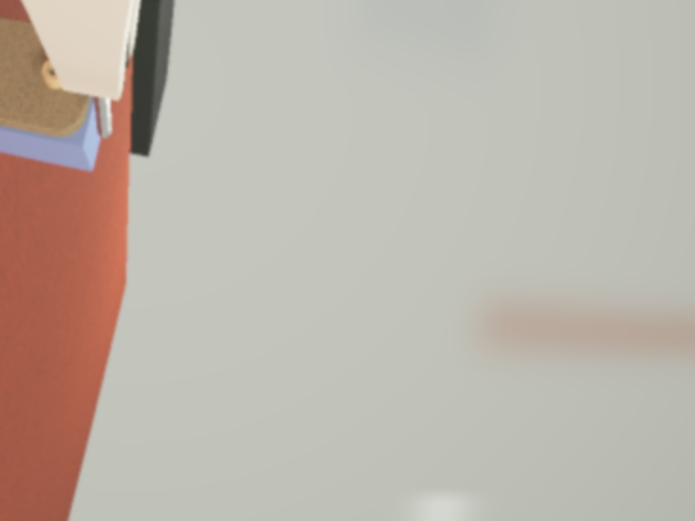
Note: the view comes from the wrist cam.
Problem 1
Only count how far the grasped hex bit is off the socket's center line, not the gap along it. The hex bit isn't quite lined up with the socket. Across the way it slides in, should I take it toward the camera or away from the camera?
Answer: away
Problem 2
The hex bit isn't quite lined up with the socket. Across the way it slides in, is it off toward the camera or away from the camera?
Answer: toward
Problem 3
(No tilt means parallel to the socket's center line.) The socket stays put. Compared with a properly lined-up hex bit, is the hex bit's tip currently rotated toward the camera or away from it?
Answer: The tip is rotated 8° toward the camera.
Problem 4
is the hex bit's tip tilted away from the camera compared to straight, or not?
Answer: no
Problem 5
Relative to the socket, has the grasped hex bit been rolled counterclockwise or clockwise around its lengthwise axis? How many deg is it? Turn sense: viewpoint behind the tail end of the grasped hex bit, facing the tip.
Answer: Unclear from this view: somewhere between 22 degrees clockwise and 14 degrees counterclockwise. A closer look or another angle would help.
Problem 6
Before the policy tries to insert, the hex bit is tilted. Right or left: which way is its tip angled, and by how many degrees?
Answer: Left, 4 degrees
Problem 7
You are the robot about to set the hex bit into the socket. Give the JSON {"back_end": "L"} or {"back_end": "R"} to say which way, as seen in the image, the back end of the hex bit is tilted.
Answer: {"back_end": "R"}
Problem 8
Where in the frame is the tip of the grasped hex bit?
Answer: x=104, y=132
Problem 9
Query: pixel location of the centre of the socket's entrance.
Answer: x=53, y=69
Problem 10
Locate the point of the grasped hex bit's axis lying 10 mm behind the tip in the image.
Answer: x=102, y=114
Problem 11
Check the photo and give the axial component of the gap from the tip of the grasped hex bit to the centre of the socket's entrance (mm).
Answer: 3
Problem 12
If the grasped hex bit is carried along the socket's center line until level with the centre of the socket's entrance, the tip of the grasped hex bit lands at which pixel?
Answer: x=105, y=135
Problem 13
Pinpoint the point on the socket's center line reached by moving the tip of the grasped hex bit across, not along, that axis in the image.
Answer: x=52, y=65
